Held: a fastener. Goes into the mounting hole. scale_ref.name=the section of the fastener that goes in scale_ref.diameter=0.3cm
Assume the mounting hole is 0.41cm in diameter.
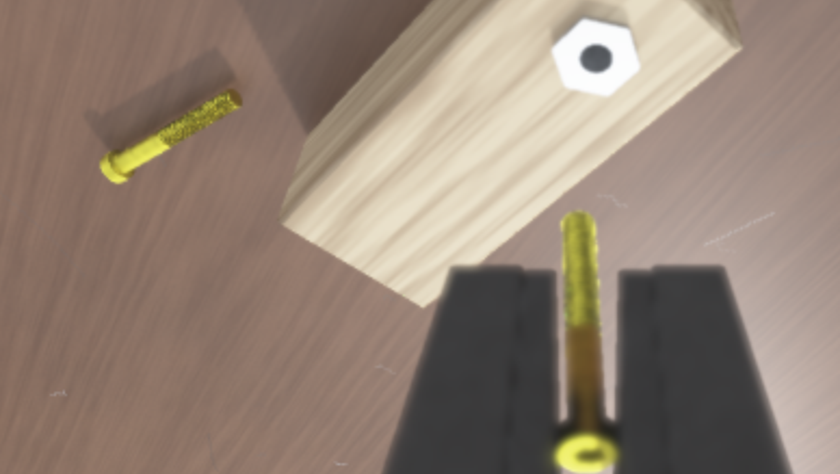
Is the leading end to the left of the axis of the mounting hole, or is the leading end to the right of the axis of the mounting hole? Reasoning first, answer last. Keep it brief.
Leading end at (578, 222), mounting hole at (596, 58)
Gap along the axis ≈ 28.7 mm
Pushed straight in, it lands at (580, 53)
Its miss has a component of 16.2 px to the left
Scale that way ≈ 8.84 px/mm
Offset = 16.2 / 8.84 = 1.8 mm
Answer: Left
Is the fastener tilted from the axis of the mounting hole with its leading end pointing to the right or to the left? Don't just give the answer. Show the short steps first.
Leading end at (578, 222)
20 mm back along its center line: (585, 396)
If it were straight, that would be at (576, 397)
The difference has a component of 9.2 px to the right
At about 13.25 px/mm, that's 9.2 / 13.25 = 0.7 mm
Its rear end leans asin(0.7 / 20) = 2° that way, so its leading end points to the left
Answer: Left
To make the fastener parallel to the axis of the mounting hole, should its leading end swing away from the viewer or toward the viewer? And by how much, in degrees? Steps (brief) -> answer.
If it were straight, the fastener would be seen about 42° from end-on
It's seen about 41° from end-on
Its rear end leans 42 - 41 = 1° toward the viewer, so its leading end points away from the viewer
Answer: Toward, 1 deg
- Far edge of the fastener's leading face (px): (578, 234)
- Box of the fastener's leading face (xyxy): [561, 209, 594, 234]
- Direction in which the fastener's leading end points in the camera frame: [-0.03, -0.69, 0.72]
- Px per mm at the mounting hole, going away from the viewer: 7.7
